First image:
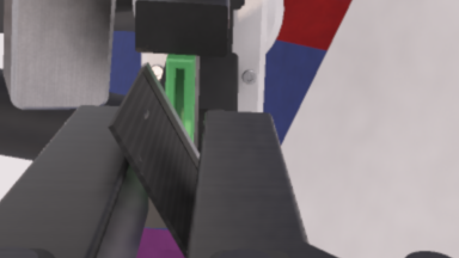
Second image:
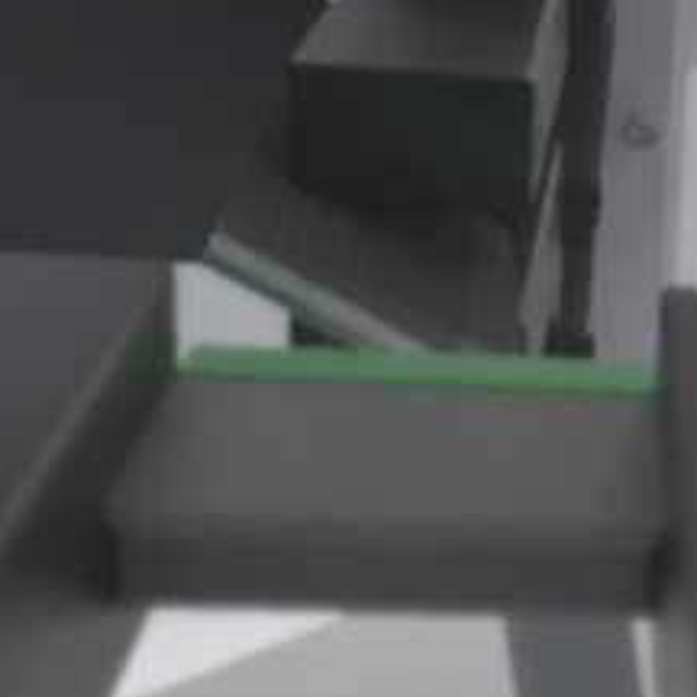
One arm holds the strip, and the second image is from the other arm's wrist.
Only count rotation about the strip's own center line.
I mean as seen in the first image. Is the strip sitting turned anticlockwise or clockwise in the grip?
Anticlockwise
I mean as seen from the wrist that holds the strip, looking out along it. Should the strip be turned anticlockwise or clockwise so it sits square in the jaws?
Clockwise
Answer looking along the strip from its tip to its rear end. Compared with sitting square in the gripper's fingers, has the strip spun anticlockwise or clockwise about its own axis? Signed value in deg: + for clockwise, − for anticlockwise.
29
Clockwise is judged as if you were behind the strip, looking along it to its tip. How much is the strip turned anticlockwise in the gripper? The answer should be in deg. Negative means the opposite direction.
29
